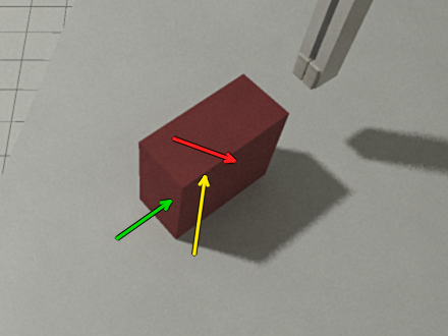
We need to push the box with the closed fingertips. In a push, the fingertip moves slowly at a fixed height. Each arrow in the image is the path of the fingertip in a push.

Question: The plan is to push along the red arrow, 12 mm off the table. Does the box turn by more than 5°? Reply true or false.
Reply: true
